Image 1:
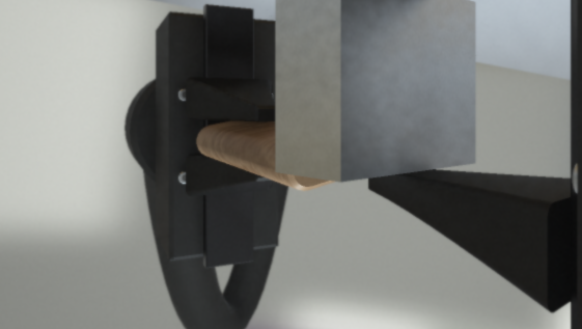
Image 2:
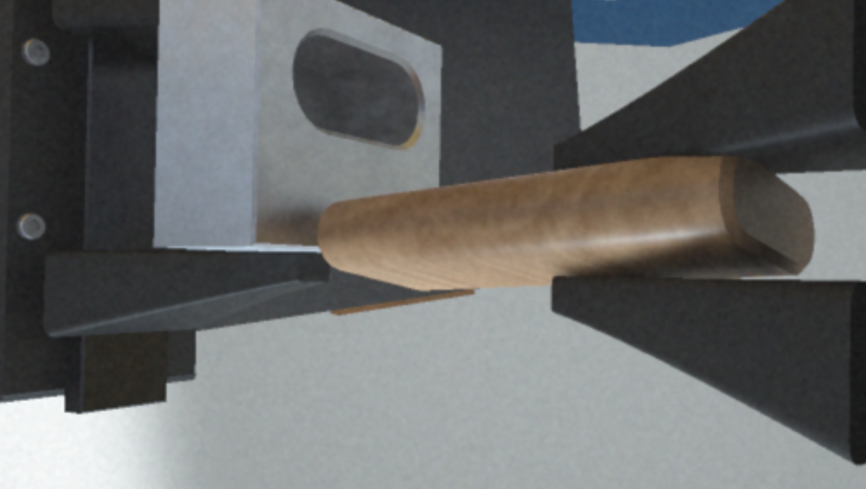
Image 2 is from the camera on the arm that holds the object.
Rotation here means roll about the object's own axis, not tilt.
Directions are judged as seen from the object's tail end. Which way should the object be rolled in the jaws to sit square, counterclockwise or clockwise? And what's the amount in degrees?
counterclockwise, 11°

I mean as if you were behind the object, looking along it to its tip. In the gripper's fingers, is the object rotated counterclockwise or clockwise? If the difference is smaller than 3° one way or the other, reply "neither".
clockwise

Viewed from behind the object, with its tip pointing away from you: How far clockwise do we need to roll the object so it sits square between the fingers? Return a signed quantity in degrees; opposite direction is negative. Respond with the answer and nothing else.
-11

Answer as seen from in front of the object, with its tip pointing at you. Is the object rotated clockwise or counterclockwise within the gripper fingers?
counterclockwise
